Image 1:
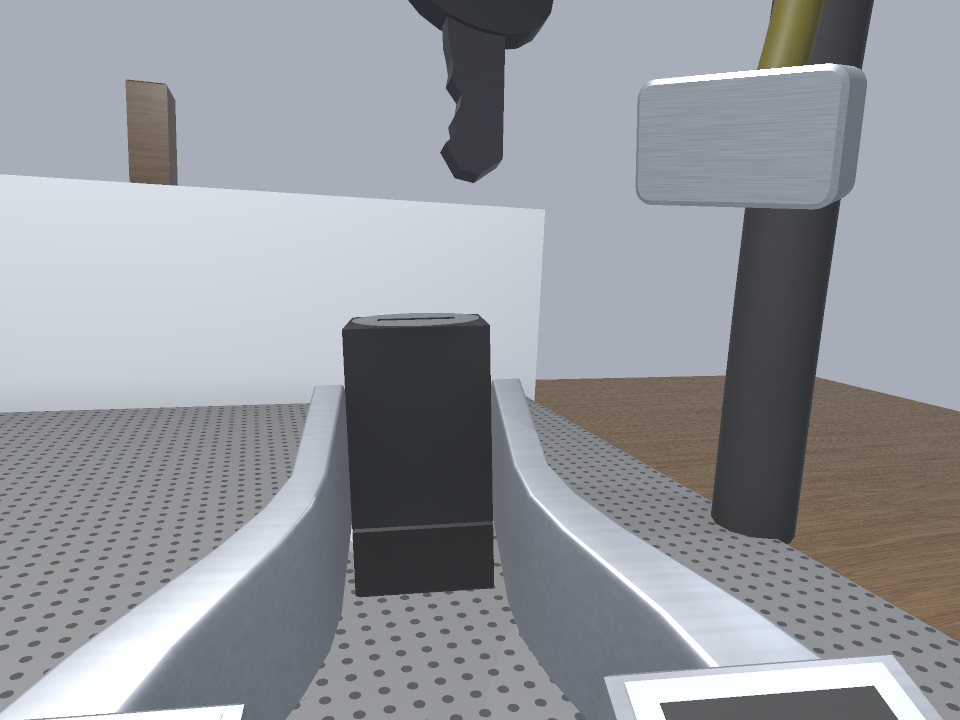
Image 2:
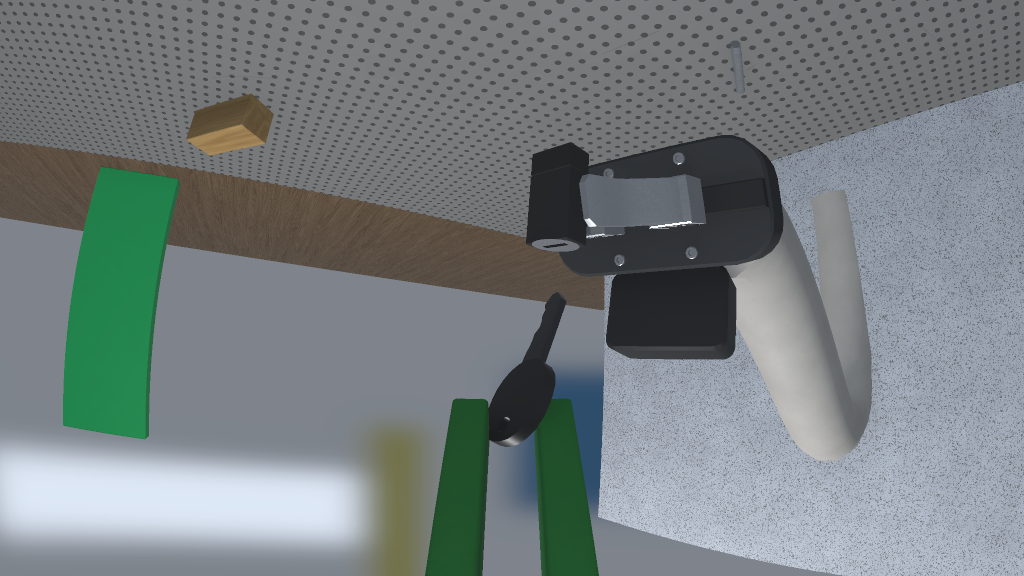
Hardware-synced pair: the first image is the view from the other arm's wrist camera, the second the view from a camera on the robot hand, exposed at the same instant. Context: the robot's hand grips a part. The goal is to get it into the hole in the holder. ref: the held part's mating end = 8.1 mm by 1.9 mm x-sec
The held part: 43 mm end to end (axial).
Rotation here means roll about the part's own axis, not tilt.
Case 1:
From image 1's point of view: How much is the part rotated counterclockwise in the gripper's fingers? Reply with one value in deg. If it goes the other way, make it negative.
35
